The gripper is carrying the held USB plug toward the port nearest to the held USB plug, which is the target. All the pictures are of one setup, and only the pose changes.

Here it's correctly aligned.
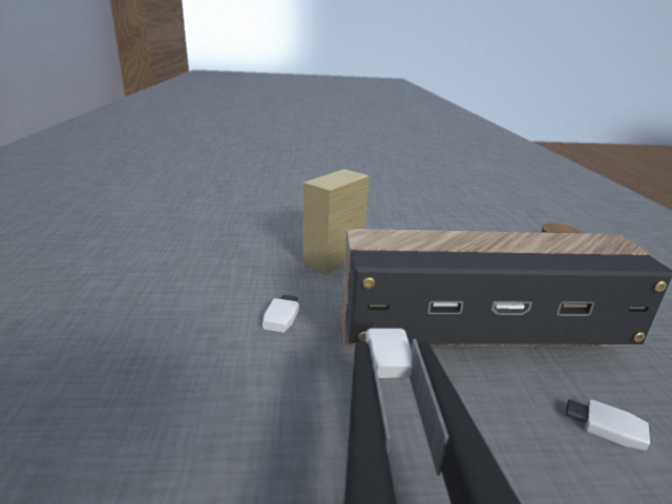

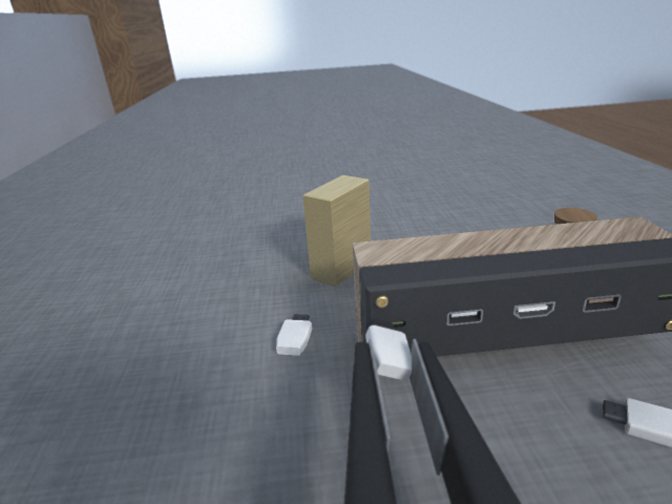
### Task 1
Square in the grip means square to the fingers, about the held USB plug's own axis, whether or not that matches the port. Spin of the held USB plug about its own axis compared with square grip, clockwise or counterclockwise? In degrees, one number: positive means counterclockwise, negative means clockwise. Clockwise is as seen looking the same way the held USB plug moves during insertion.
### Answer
-16
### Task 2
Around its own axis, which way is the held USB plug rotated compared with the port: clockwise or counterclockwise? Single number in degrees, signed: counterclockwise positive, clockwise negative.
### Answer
-22
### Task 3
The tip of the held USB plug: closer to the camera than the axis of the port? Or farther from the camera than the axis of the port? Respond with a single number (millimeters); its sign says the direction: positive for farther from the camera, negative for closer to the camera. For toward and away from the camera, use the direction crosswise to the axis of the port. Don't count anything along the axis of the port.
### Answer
-3
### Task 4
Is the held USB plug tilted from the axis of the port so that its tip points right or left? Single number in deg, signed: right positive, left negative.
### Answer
2
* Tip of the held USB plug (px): (382, 322)

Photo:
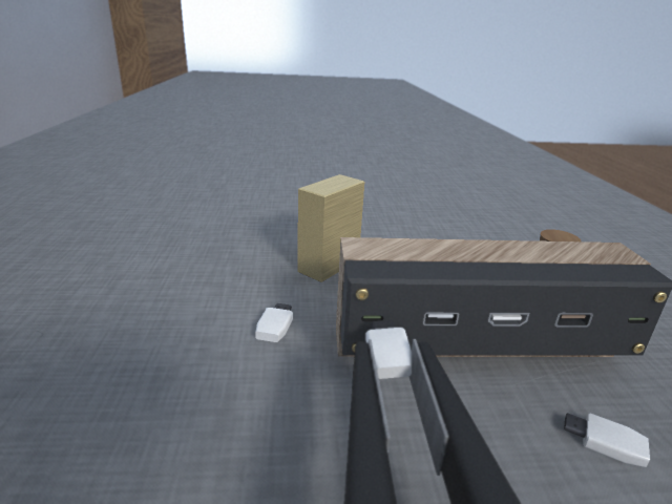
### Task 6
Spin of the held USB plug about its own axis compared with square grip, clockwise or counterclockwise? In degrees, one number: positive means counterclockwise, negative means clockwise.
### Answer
6
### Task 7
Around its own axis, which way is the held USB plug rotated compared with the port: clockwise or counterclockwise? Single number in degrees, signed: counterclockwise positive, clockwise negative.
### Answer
6
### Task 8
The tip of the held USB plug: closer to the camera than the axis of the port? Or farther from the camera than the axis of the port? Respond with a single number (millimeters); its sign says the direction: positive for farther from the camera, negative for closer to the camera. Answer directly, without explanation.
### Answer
-1
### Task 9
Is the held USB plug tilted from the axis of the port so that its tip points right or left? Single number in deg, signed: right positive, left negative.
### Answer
0
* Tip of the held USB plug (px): (382, 322)
